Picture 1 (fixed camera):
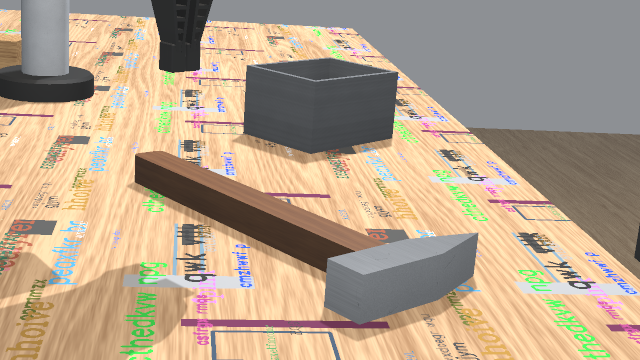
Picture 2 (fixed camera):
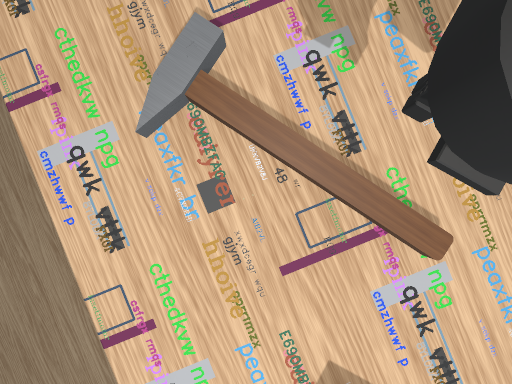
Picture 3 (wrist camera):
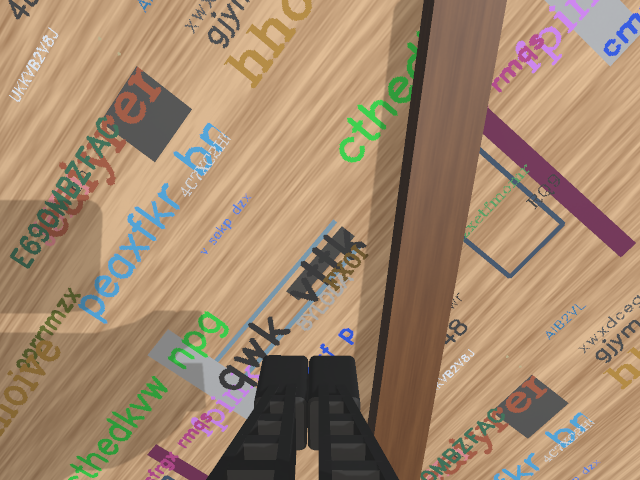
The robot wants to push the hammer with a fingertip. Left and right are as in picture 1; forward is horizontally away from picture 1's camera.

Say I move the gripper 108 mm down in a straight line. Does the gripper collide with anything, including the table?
Yes.
